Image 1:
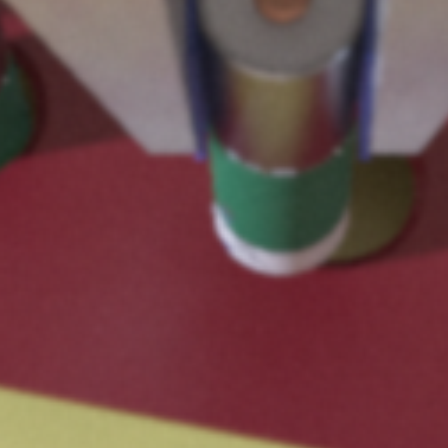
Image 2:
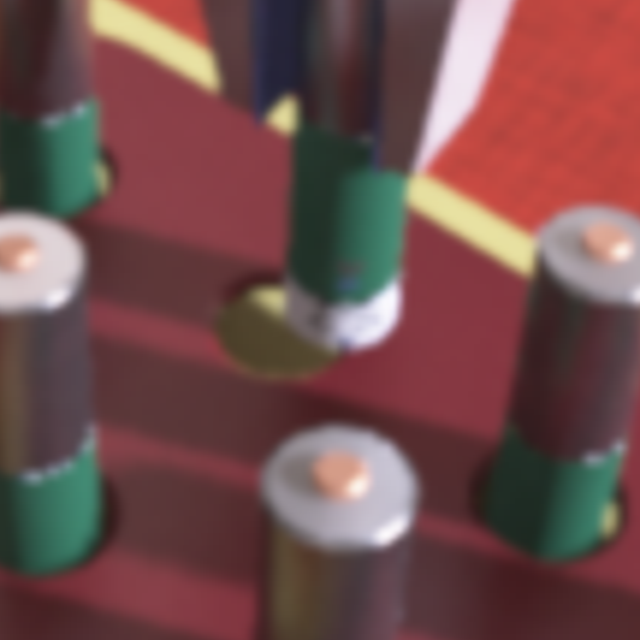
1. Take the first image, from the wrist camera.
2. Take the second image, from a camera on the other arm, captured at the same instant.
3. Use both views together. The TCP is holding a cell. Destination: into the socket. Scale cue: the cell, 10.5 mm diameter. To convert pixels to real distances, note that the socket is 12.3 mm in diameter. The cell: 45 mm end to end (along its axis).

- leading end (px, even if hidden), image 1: [282, 211]
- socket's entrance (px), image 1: [339, 181]
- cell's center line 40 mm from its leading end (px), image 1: [282, 22]
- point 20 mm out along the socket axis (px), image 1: [345, 95]
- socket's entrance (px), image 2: [279, 323]
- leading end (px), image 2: [338, 309]
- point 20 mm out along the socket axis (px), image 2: [287, 160]
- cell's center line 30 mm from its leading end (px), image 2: [359, 53]
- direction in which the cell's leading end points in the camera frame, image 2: [-0.01, 0.66, 0.75]
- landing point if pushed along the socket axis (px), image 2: [337, 321]
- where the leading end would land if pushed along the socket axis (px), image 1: [282, 217]

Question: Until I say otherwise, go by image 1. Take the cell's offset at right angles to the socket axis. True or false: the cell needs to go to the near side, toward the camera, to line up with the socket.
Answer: False

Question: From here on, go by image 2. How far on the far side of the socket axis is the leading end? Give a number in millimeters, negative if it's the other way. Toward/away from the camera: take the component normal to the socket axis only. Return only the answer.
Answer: 1

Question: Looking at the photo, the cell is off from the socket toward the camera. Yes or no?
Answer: No
